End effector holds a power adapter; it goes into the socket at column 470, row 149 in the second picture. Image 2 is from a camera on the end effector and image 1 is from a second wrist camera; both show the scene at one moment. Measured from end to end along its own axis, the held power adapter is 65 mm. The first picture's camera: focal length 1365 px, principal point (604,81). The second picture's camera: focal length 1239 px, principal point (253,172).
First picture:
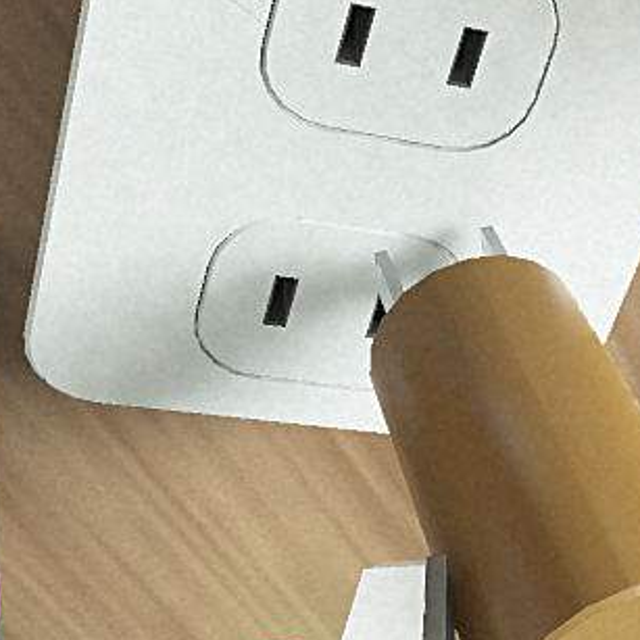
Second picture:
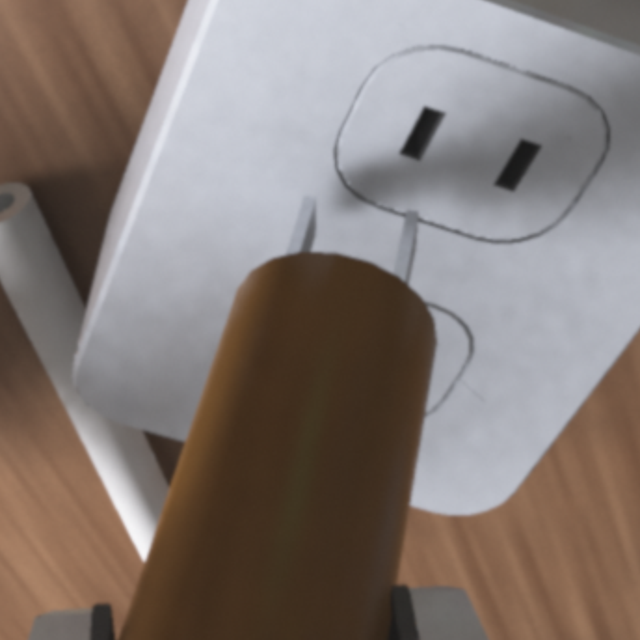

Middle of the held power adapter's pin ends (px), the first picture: (435,259)
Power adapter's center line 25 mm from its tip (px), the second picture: (322,373)
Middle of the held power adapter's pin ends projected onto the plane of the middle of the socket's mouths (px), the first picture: (433,239)
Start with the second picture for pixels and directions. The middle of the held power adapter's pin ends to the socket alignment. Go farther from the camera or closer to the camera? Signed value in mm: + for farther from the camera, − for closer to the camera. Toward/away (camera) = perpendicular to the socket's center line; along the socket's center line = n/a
-6.9
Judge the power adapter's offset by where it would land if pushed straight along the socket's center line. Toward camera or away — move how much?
6.9 mm toward the camera.
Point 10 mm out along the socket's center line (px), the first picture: (334,364)
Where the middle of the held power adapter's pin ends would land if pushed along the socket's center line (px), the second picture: (360,201)
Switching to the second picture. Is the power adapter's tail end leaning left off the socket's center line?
Yes
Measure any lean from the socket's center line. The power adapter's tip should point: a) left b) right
a
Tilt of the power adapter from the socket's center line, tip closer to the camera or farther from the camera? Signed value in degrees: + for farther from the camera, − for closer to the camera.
-3
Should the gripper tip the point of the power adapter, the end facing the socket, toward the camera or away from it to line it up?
Away from it
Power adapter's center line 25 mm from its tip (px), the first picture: (495,387)
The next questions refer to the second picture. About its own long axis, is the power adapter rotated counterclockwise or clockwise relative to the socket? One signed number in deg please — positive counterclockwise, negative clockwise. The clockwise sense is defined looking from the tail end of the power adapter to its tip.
20
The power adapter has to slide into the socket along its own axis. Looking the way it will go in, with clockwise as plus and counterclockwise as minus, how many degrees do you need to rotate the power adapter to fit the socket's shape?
+20°
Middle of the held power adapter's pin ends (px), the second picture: (360,220)
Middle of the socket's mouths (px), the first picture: (332,308)
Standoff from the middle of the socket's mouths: 3.8 mm
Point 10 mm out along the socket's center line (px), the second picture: (476,200)
